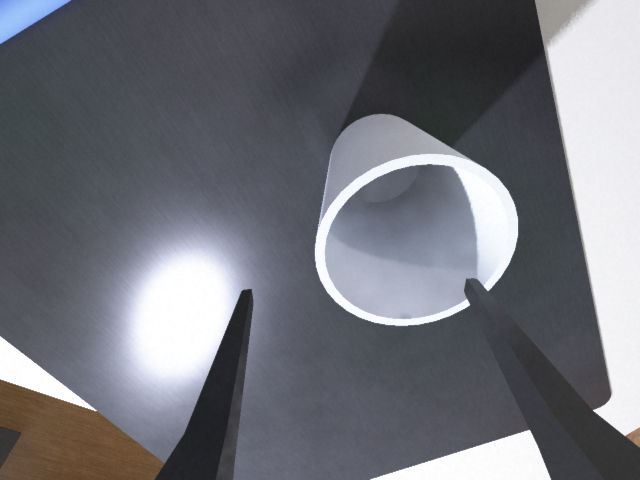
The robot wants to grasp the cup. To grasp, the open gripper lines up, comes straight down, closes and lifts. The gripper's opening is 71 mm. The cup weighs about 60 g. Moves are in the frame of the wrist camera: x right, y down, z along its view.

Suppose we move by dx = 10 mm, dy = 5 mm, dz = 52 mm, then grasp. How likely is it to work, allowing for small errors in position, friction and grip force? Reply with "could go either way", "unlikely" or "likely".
unlikely

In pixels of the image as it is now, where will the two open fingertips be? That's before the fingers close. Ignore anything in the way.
(293, 291) and (448, 284)

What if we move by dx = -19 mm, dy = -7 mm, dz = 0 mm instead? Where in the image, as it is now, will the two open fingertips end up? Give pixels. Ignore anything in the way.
(194, 273) and (408, 262)

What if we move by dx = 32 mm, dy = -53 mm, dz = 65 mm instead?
(340, 169) and (485, 163)

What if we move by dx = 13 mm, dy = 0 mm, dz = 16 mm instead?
(295, 289) and (485, 280)
